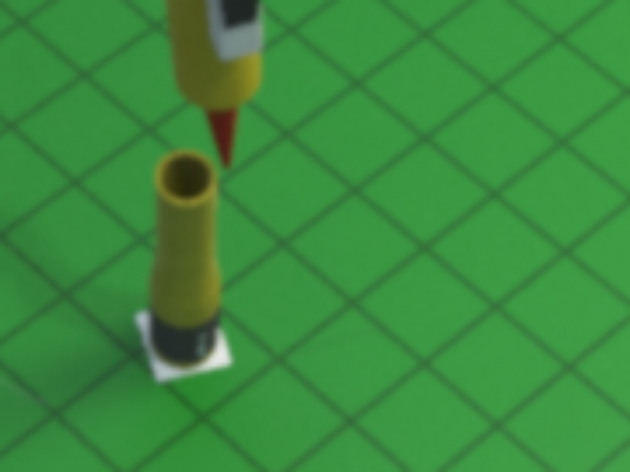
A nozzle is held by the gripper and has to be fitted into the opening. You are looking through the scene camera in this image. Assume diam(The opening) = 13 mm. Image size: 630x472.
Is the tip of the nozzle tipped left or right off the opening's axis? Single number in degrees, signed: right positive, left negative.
4.6

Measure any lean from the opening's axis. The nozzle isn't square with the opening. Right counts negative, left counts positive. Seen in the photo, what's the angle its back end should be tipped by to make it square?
-4.6°

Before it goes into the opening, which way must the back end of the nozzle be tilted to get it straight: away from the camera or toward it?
The back end must be tilted 3.9° toward the camera.

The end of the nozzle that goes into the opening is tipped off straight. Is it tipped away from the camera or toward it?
toward

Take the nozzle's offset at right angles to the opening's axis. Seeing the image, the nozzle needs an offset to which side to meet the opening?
The left

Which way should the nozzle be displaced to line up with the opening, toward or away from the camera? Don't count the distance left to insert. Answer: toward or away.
toward

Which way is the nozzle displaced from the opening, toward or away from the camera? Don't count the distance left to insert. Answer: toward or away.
away

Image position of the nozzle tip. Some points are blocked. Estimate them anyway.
[226, 166]

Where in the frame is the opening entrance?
[186, 177]

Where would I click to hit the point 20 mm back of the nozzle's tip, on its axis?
[221, 117]

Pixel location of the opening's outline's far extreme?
[186, 154]

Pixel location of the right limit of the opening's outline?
[211, 178]

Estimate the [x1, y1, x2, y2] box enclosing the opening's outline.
[160, 154, 211, 200]

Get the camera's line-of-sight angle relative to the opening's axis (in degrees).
30.5

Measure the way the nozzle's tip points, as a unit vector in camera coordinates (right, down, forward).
[-0.01, 0.35, 0.94]

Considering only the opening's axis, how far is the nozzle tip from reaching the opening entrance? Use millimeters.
1.4 mm

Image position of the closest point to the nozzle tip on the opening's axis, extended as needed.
[186, 174]

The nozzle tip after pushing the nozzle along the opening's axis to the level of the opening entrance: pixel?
[226, 169]
